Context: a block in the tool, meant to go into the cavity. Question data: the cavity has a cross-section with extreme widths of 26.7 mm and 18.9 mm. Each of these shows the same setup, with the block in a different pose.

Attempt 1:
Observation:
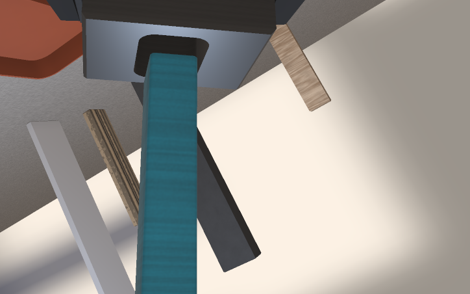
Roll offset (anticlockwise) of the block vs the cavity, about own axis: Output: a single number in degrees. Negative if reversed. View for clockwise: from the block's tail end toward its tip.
0.0
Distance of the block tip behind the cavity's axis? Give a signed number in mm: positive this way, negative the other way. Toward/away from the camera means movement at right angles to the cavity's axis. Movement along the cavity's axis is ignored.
0.0
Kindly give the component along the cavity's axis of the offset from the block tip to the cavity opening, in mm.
3.5 mm

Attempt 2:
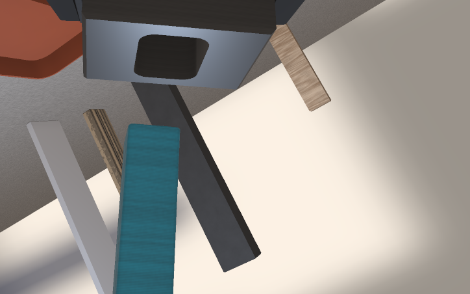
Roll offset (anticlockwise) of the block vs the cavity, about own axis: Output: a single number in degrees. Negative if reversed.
-0.3
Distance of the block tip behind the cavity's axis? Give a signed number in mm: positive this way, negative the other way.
-4.7
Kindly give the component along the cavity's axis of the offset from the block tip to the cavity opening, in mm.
24.3 mm

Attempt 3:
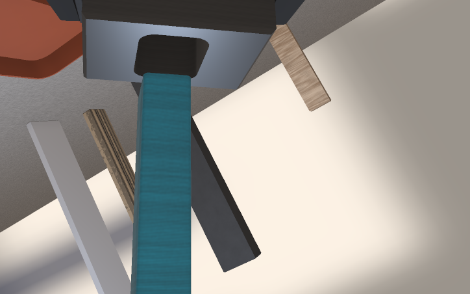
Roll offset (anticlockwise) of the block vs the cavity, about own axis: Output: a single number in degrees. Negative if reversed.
0.0
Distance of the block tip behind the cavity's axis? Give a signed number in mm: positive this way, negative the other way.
1.4
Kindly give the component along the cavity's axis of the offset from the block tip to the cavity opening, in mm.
8.5 mm

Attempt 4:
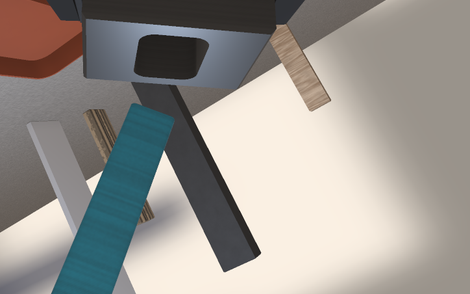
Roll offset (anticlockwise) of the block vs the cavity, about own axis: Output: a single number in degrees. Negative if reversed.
-0.7
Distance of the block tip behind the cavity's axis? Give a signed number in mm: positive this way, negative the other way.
8.8
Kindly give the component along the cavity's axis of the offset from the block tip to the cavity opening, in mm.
17.2 mm

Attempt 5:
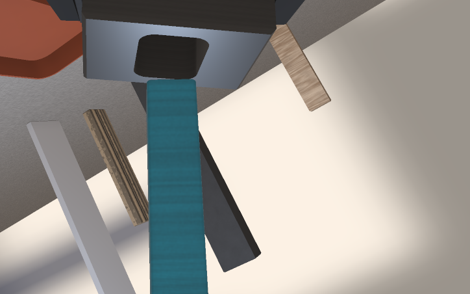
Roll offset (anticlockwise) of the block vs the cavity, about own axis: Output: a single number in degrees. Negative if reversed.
5.1
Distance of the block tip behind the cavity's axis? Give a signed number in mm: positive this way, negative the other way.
-1.9
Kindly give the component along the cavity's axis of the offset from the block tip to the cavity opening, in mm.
11.5 mm

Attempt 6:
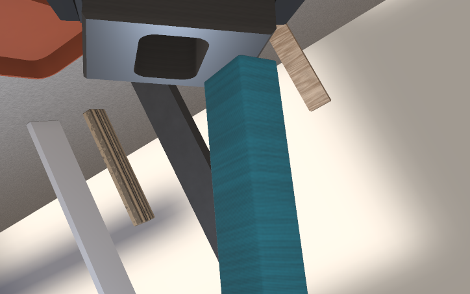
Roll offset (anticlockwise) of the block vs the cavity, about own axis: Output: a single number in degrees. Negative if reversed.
-17.1
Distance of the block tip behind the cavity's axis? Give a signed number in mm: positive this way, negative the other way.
3.7
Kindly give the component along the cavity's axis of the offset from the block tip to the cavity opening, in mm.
2.5 mm

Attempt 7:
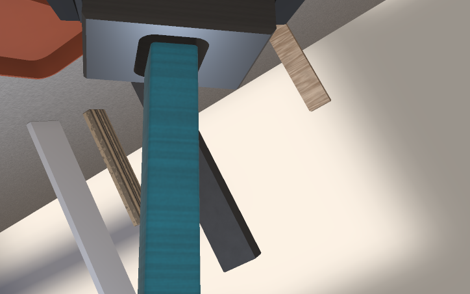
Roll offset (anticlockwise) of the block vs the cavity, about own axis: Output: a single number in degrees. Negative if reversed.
0.0
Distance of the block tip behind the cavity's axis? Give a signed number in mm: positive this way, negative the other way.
-0.9
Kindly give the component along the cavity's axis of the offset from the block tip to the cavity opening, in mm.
0.8 mm

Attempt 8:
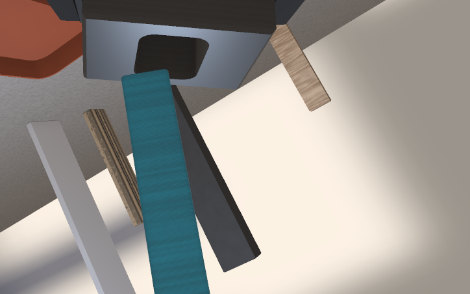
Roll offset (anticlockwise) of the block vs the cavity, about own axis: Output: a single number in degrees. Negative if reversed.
8.0
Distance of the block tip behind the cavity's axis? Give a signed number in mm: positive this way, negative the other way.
1.6
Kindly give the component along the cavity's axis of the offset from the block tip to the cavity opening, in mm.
7.8 mm
